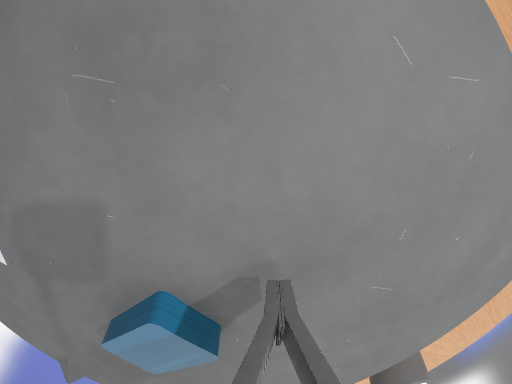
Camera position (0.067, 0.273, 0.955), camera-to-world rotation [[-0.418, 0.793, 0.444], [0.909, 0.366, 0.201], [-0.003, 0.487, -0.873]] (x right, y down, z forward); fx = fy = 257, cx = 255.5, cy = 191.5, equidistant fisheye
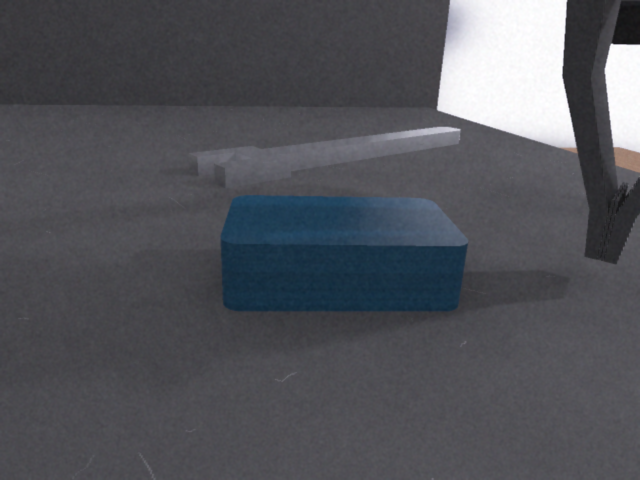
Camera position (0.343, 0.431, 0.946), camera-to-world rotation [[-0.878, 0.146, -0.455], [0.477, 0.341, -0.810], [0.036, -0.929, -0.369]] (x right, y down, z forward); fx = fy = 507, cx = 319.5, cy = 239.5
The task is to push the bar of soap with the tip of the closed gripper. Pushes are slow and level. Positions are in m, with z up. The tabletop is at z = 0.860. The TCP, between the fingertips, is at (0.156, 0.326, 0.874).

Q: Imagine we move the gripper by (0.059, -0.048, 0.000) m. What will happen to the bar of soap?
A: It slides, and turns counterclockwise by about 10° (seen from above).
